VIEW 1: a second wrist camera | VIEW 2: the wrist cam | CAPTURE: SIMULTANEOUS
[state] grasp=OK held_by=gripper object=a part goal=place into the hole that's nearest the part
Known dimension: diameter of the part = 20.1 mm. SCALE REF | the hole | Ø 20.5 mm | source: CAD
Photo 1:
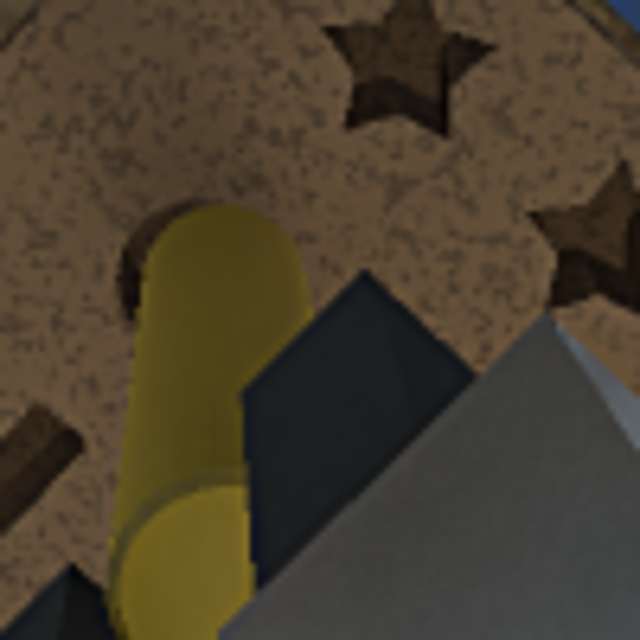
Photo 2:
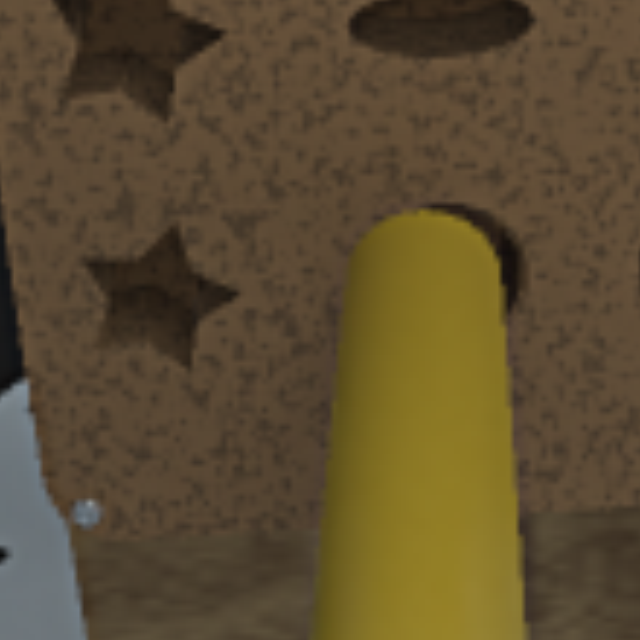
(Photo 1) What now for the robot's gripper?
Swing the part's tail end 6° away from the camera, pivoting on its leading end. Move the part 3.3 mm left and 1.3 mm away from the camera. Then guide it straight in.
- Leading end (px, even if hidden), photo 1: (224, 281)
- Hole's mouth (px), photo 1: (197, 283)
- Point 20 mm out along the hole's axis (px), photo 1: (191, 346)
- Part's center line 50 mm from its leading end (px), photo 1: (229, 415)
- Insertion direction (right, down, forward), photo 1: [-0.01, -0.29, 0.96]
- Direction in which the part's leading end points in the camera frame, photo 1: [-0.04, -0.18, 0.98]
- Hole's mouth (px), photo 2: (445, 281)
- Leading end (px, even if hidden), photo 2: (423, 277)
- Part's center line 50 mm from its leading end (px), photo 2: (420, 499)
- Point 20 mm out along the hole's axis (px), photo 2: (462, 350)
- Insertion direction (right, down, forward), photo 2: [-0.10, -0.52, 0.85]
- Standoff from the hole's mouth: 2.1 mm
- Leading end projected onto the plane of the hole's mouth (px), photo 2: (422, 270)
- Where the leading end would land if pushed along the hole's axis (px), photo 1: (224, 275)
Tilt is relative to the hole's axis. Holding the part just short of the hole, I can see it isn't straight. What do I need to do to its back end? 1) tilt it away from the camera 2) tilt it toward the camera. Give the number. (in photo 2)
2
